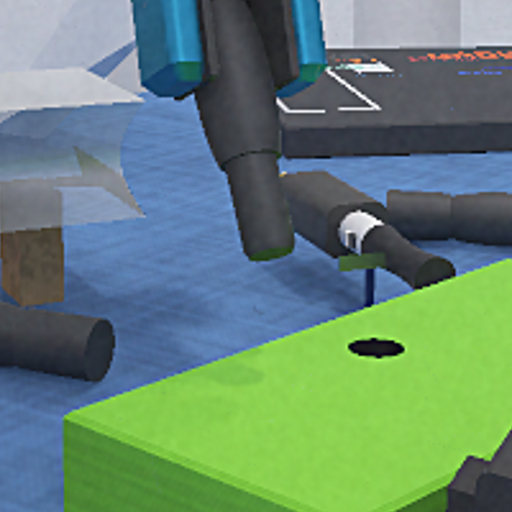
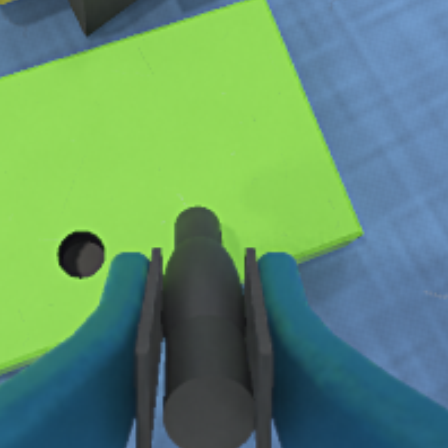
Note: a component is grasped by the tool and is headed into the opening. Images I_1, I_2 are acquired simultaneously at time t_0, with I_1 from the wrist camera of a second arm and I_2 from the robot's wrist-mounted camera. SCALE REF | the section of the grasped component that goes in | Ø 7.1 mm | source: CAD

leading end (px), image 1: [271, 254]
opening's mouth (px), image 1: [376, 348]
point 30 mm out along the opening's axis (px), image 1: [384, 141]
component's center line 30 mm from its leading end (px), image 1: [224, 47]
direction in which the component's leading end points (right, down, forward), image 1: [0.22, 0.95, -0.23]
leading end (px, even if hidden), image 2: [197, 224]
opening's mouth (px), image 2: [81, 254]
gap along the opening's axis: 16.7 mm
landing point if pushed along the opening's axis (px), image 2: [190, 241]
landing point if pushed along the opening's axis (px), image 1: [269, 372]
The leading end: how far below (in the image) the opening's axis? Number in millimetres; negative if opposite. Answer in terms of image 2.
-2.4
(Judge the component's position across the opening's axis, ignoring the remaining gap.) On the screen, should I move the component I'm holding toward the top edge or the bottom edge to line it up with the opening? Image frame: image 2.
bottom
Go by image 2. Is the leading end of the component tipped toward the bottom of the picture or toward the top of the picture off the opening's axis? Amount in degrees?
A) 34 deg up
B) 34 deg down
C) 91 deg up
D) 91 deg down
A
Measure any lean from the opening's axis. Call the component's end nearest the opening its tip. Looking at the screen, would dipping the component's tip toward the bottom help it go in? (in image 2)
Yes
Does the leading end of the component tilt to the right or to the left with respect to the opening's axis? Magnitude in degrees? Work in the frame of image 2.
right, 2 deg
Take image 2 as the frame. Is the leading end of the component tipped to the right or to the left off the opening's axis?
right
